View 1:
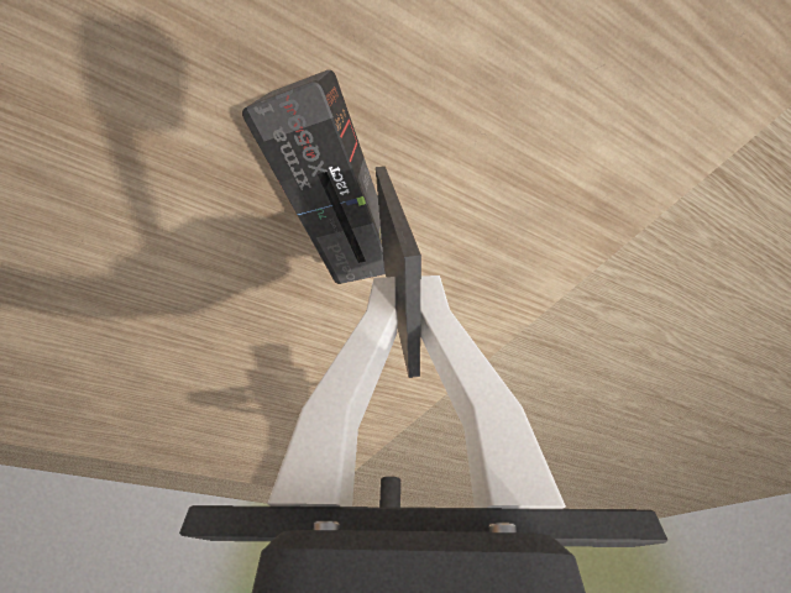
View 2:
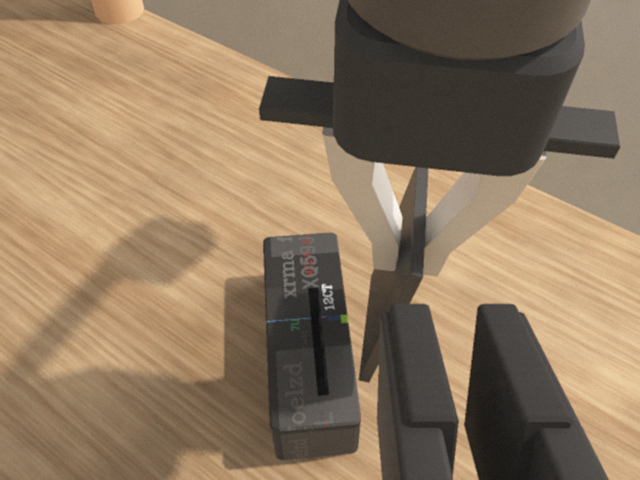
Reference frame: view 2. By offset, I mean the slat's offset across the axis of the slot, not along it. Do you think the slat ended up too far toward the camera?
No
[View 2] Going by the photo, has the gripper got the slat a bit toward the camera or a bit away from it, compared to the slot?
A bit away from the camera, 2.2 mm.
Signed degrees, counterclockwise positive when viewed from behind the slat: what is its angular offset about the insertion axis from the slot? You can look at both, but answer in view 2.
-14
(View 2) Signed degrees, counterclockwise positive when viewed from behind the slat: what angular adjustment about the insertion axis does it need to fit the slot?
+14
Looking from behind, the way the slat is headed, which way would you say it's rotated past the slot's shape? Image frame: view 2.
Clockwise.
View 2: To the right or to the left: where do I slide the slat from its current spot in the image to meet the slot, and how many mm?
To the left, 25.6 mm
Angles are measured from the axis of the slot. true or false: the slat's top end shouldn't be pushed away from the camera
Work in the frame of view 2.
true
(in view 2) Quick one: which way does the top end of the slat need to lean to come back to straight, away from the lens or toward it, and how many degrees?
Toward the lens, 2°
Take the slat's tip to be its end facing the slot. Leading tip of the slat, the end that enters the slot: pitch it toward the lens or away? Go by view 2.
Away
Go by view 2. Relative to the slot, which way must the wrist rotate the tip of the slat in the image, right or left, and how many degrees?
Right, 11 degrees
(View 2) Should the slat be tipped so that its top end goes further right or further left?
left
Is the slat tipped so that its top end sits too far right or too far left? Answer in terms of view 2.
right
